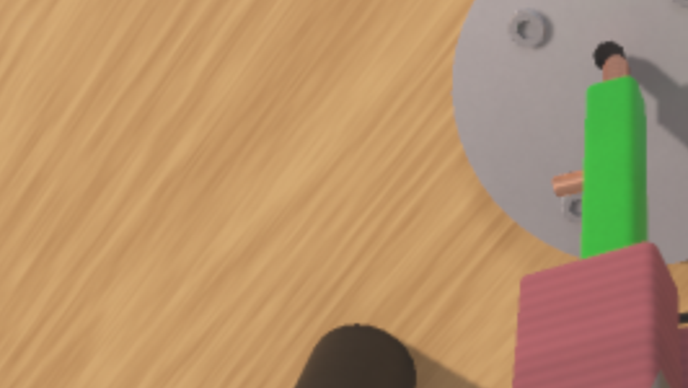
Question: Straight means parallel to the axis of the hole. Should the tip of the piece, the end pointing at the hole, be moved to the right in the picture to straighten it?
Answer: Yes

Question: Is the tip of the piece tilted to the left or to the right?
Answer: The tip is tilted to the left.

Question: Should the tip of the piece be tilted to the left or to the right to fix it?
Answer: The tip should be tilted to the right.

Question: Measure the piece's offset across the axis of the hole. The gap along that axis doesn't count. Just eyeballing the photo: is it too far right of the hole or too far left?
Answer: It's too far right.

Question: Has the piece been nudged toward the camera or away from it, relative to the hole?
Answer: Toward it

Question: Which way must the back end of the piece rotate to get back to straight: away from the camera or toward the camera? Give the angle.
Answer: Toward the camera, 17°

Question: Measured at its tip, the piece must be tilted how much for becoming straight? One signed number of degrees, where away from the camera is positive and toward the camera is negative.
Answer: +17°

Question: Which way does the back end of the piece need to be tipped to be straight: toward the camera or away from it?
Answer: The back end needs to be tipped toward the camera.
